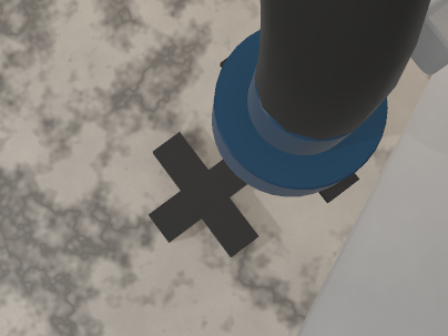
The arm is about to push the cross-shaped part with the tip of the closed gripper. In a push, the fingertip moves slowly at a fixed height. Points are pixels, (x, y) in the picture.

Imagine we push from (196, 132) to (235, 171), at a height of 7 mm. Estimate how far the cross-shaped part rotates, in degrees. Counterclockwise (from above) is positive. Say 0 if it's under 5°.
-23
